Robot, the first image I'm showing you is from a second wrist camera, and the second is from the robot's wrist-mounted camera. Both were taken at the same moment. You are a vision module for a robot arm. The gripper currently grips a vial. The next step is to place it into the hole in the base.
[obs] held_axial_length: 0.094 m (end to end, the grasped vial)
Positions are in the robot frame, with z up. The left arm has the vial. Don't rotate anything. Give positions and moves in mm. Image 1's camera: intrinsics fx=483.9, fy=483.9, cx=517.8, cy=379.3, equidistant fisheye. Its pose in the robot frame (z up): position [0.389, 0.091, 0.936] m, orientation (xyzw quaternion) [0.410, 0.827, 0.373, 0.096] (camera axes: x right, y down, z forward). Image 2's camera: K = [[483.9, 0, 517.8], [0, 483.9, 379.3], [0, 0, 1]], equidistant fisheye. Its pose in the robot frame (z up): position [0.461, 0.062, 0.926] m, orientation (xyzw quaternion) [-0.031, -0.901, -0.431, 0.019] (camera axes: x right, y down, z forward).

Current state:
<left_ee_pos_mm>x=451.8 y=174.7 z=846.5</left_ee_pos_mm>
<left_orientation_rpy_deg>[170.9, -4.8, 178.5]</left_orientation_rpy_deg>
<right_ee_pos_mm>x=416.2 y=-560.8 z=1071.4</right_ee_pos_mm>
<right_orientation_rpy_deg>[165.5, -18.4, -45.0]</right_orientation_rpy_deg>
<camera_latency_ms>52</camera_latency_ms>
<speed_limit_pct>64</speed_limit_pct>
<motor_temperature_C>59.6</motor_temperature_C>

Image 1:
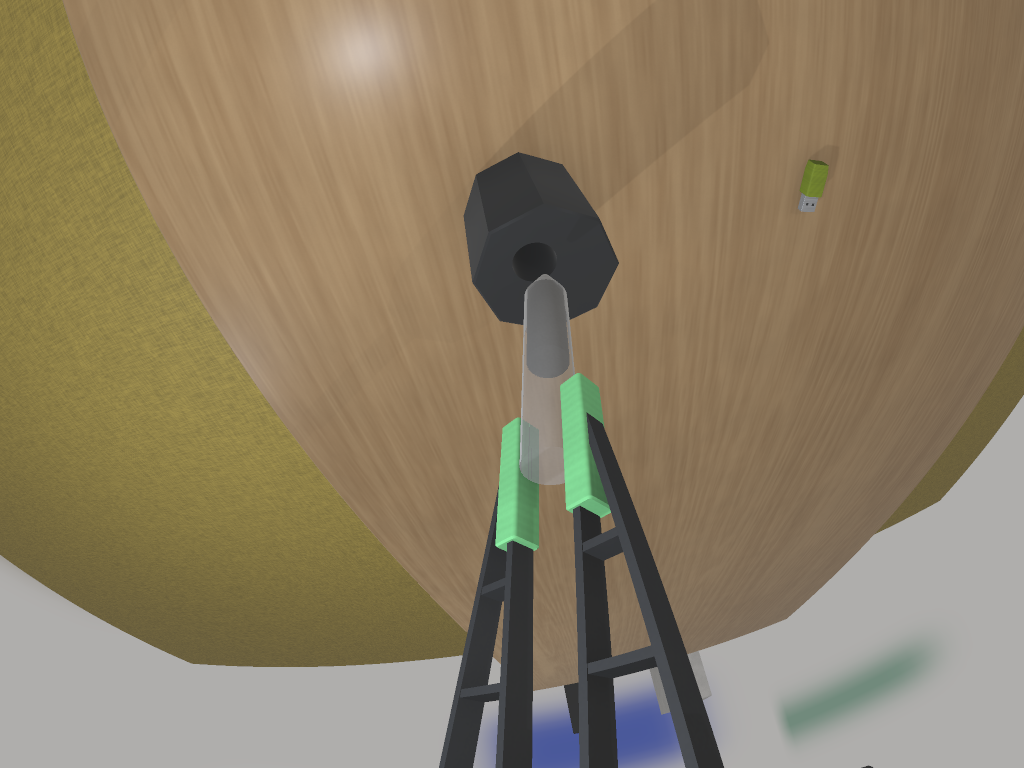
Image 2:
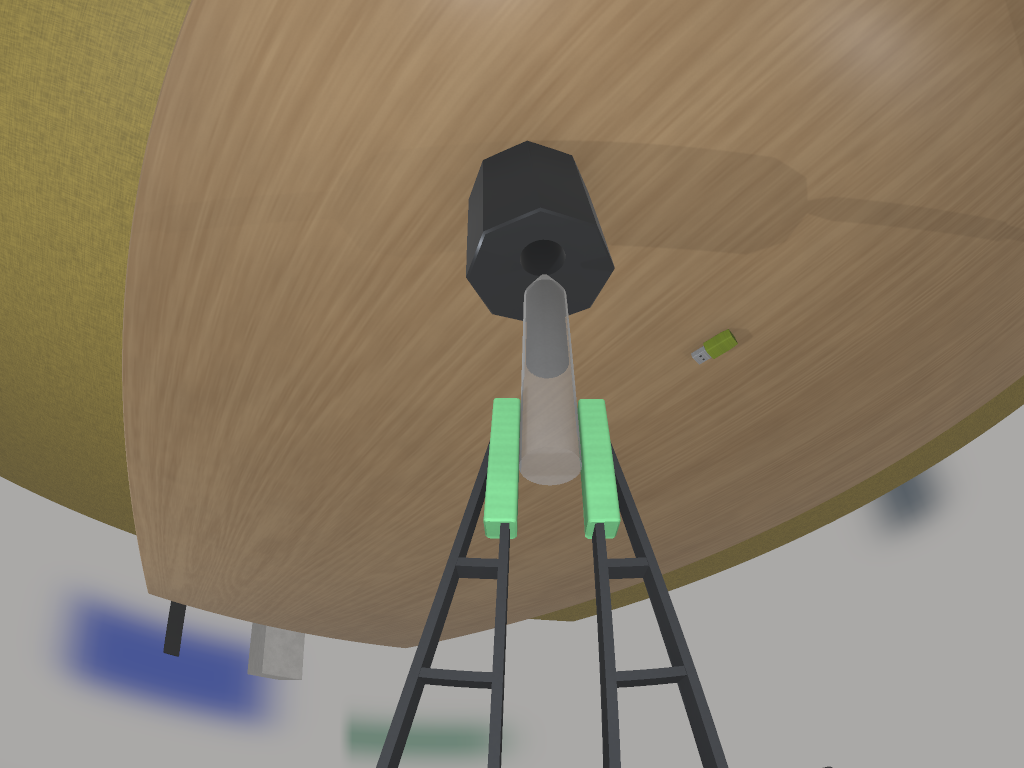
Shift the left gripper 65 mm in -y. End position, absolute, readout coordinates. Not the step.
x=451.8 y=109.7 z=846.5
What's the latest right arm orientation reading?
[165.5, -18.4, -45.0]
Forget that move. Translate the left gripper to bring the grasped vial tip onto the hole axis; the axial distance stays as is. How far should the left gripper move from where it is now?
x=-0.2 y=-3.6 z=0.0
